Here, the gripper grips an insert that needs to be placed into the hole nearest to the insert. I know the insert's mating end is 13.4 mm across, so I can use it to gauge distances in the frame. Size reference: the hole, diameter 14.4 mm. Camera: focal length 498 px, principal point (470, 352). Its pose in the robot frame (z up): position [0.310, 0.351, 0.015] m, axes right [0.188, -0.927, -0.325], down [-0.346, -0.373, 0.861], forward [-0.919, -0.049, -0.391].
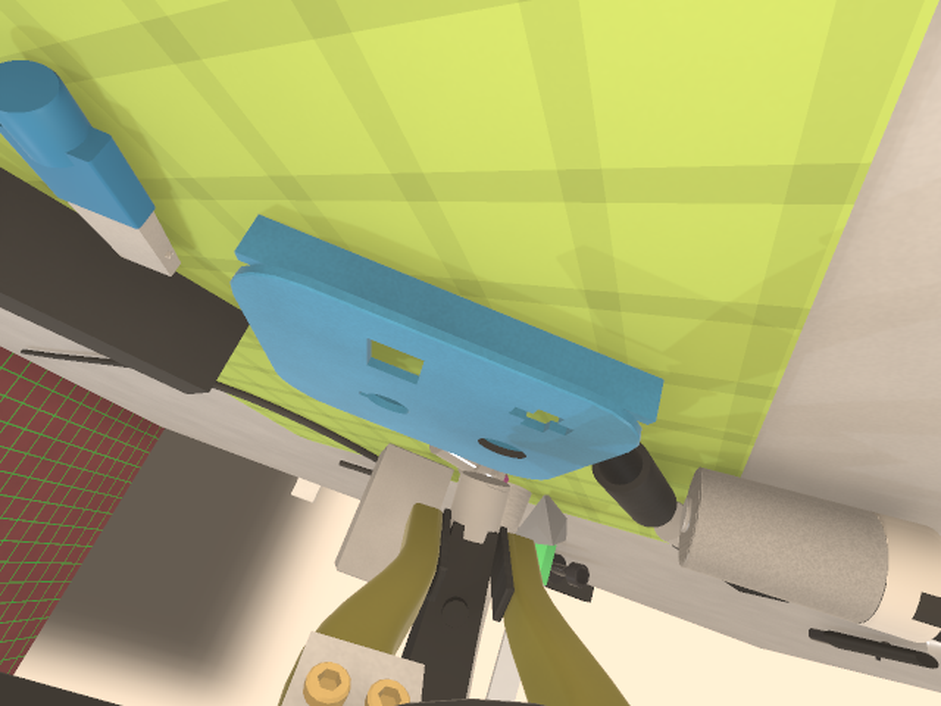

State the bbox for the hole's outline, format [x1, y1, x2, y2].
[477, 438, 526, 458]
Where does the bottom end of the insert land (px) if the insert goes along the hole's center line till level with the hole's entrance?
(499, 437)
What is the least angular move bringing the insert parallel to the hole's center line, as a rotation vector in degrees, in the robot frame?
[-6, 18, 0]
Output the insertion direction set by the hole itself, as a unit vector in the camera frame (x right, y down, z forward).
[0.33, -0.86, 0.39]
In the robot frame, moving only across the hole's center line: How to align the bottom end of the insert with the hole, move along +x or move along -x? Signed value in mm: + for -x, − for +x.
9.8
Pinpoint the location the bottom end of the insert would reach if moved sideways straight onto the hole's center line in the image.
(489, 487)
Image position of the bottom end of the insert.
(485, 478)
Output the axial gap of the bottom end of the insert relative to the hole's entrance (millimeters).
11.3
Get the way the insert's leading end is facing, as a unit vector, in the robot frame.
[0.31, 0.10, -0.95]
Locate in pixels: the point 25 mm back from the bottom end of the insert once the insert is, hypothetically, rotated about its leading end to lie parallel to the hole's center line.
(453, 579)
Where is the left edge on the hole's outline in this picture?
(477, 440)
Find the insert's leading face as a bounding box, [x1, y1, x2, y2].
[462, 471, 509, 486]
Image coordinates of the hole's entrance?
(501, 448)
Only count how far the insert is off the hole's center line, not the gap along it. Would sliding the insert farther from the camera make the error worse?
No
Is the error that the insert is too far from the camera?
No
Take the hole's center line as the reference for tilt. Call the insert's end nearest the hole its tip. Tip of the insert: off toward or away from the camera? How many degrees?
Toward, 19°
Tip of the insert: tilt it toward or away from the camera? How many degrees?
Away, 19°
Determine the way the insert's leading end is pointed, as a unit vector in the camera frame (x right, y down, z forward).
[0.27, -0.96, 0.08]
